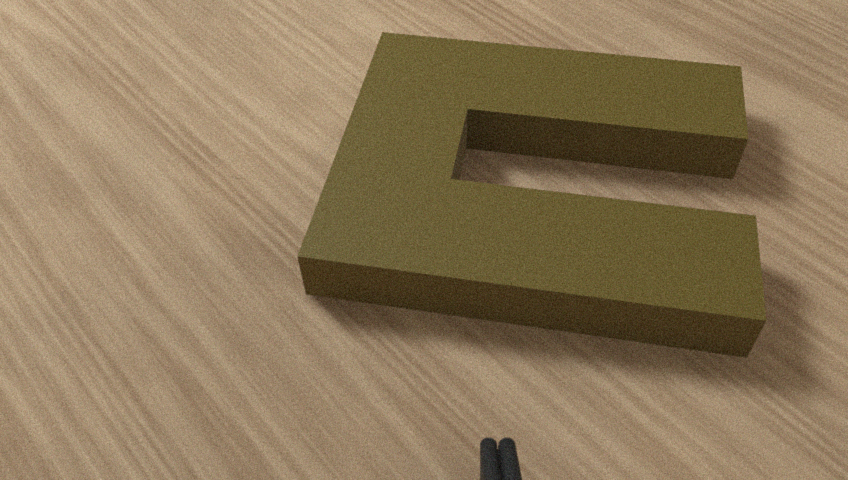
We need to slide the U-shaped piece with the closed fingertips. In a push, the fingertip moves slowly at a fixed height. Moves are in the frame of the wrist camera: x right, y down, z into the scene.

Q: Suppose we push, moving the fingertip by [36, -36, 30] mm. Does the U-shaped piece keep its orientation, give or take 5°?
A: No.
